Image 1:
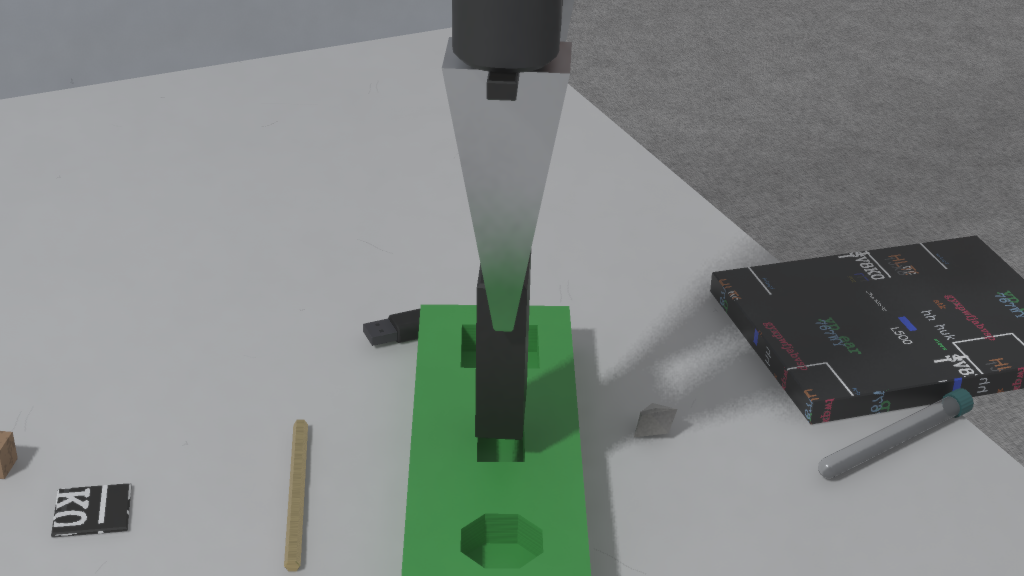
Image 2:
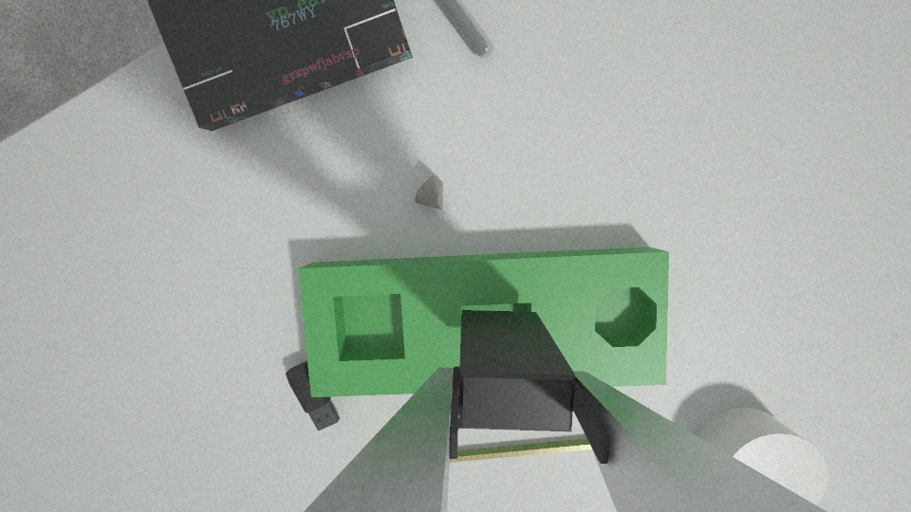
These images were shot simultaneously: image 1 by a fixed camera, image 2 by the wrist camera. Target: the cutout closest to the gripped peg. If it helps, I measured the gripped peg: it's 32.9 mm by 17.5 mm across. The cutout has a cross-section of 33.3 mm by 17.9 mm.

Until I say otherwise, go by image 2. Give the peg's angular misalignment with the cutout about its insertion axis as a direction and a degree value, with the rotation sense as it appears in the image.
clockwise 4 deg
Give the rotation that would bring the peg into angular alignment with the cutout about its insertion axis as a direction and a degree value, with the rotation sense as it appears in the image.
anticlockwise 4 deg
